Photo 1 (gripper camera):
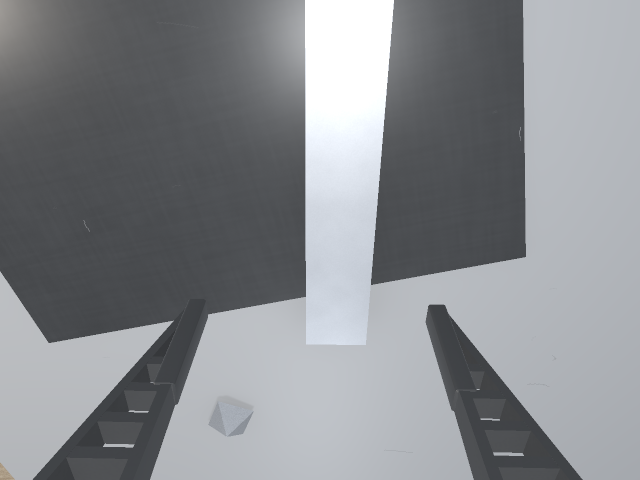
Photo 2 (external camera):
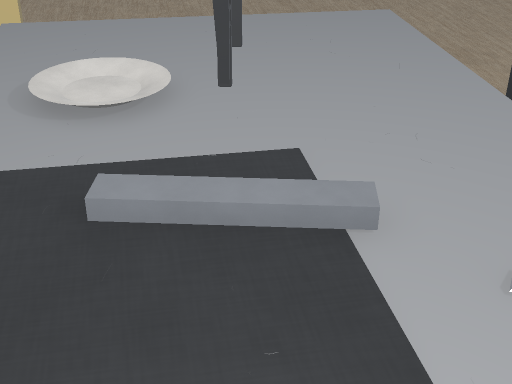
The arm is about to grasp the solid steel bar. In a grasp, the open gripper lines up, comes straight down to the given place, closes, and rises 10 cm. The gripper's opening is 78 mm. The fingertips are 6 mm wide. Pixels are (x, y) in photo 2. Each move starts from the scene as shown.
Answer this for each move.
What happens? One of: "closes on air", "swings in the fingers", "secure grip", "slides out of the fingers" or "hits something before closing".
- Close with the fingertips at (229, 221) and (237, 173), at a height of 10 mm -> secure grip
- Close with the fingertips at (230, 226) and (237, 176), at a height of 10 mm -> secure grip
